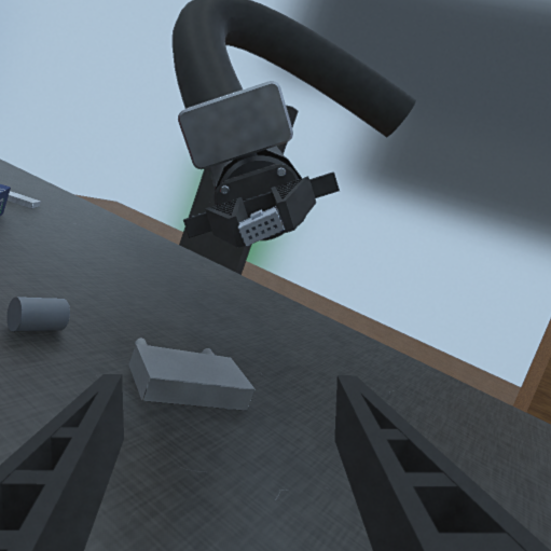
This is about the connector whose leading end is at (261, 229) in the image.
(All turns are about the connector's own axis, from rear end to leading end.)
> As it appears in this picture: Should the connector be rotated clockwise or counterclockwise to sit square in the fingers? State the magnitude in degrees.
7° clockwise

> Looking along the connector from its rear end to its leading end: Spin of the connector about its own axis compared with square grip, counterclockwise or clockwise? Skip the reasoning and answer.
clockwise

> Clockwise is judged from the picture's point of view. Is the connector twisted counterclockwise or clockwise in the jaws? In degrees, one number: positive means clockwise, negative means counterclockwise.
-7
